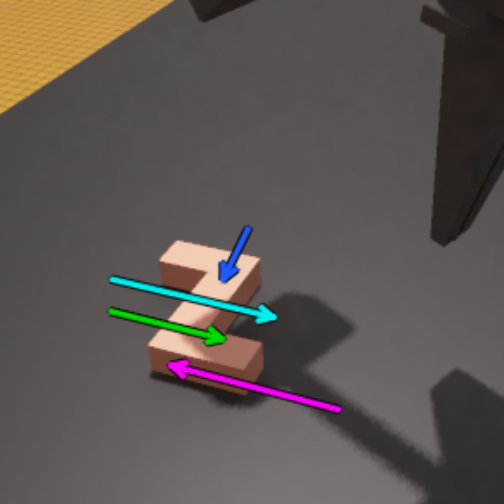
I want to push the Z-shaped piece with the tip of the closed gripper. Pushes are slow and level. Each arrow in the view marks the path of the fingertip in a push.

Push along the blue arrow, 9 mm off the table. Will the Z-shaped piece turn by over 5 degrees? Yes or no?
No
